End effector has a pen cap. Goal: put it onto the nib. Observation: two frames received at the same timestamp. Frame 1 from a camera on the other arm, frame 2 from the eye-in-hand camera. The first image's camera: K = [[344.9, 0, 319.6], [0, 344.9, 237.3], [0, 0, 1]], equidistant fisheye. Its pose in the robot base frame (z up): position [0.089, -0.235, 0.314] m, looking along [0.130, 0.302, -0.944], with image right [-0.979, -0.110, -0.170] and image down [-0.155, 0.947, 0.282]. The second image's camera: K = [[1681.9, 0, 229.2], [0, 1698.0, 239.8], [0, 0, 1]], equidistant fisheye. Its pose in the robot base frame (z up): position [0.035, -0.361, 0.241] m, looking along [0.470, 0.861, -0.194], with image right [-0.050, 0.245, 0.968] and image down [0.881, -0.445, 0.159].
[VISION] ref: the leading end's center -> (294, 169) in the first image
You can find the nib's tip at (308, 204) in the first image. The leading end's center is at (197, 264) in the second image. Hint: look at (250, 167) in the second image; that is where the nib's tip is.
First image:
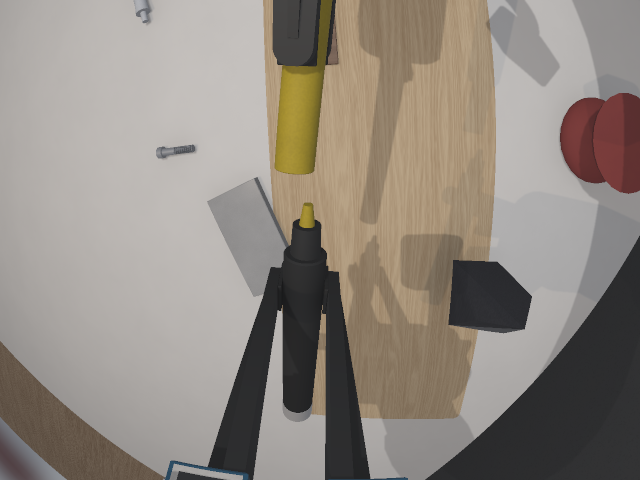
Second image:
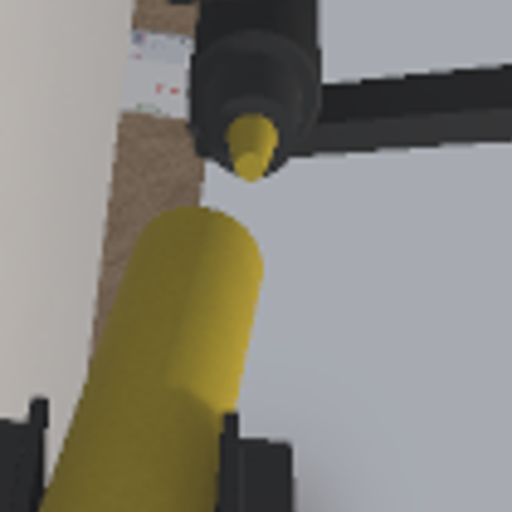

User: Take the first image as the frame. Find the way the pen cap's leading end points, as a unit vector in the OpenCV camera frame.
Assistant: [-0.10, 0.90, 0.43]
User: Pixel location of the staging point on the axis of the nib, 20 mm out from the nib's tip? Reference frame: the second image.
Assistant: (244, 263)
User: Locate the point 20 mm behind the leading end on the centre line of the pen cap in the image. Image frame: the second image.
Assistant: (167, 371)
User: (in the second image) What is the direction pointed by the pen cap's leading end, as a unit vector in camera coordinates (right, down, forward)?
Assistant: [0.11, -0.45, 0.89]
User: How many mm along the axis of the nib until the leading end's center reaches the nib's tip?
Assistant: 9.5 mm
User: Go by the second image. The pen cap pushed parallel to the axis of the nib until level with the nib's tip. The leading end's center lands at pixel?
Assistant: (202, 219)
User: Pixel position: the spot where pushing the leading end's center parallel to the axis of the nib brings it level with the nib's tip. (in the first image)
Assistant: (293, 196)
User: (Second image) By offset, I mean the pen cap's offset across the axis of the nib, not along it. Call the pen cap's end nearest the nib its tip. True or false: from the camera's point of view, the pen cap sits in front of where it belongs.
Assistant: False
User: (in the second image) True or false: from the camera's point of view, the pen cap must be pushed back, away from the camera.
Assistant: False
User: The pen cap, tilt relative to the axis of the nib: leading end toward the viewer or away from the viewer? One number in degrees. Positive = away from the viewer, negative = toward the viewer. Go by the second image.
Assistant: 1
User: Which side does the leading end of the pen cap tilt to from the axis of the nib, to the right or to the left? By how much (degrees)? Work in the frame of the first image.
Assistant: 2° left
